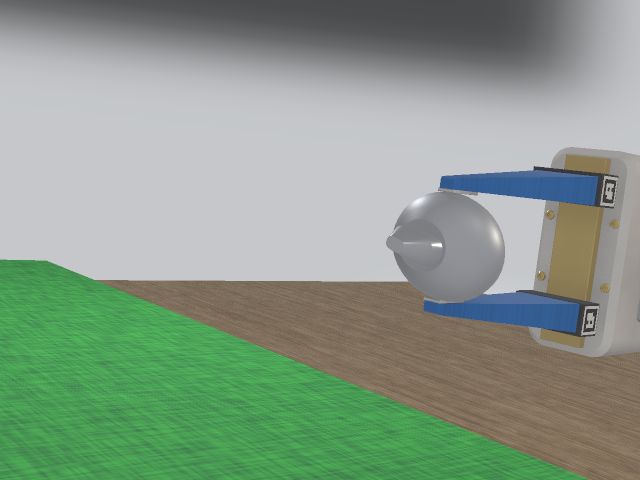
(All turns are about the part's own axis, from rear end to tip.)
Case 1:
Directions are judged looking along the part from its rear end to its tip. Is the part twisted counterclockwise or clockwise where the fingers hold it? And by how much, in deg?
Counterclockwise, 14.5°

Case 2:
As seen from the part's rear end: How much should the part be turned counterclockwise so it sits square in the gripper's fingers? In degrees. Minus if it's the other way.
-14.5

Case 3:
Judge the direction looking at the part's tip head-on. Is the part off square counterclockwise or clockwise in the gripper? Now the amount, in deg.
Clockwise, 14.5°

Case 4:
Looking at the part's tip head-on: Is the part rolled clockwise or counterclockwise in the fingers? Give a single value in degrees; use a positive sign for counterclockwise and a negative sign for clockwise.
-14.5
